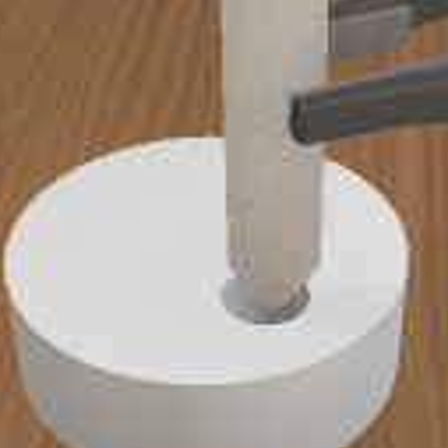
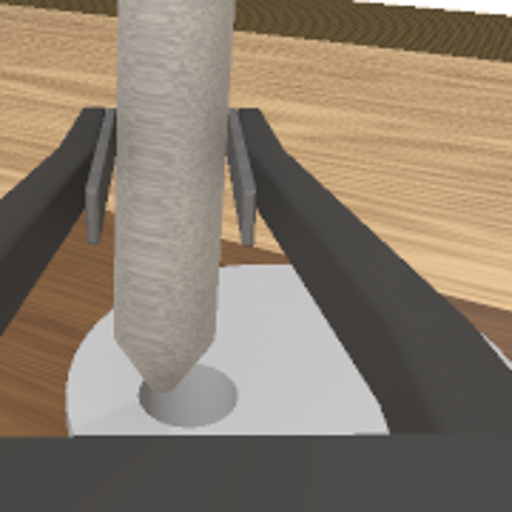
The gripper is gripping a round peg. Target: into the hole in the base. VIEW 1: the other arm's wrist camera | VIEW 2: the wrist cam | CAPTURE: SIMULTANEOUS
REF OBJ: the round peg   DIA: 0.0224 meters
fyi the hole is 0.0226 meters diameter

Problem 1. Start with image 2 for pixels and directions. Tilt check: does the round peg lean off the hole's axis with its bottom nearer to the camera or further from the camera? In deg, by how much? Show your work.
Bottom at (162, 383)
50 mm back along its center line: (170, 178)
If it were straight, that would be at (163, 178)
The difference has a component of 0.1 px further from the camera
At about 1.91 px/mm, that's 0.1 / 1.91 = 0.1 mm
Its tail end leans asin(0.1 / 50) = 0° that way
Answer: 0°

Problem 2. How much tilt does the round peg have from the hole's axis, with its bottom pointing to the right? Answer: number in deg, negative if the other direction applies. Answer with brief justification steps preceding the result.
Bottom at (162, 383)
50 mm back along its center line: (170, 178)
If it were straight, that would be at (163, 178)
The difference has a component of 6.3 px to the right
At about 4.87 px/mm, that's 6.3 / 4.87 = 1.3 mm
Its tail end leans asin(1.3 / 50) = 1° that way, so its bottom points to the left
Answer: -1

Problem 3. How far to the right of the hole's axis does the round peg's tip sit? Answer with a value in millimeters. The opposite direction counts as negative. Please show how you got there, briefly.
Bottom at (162, 383), hole at (188, 393)
Gap along the axis ≈ 2.7 mm
Pushed straight in, it lands at (162, 393)
Its miss has a component of 25.6 px to the left
Scale that way ≈ 4.42 px/mm
Offset = 25.6 / 4.42 = 5.8 mm
Answer: -5.8
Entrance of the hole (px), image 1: (265, 295)
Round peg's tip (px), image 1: (274, 301)
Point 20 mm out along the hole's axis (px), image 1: (265, 232)
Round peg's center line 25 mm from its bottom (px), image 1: (274, 218)
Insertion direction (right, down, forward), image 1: [0.05, 0.76, 0.65]
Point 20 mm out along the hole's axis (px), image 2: (189, 316)
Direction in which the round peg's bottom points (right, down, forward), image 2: [-0.04, 0.95, 0.31]
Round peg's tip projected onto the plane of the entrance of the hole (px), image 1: (274, 309)

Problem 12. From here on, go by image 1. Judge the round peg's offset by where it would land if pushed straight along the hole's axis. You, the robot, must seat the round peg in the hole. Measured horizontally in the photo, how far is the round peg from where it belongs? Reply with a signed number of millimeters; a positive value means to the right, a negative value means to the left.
+2.3 mm

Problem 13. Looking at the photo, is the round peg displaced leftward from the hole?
No
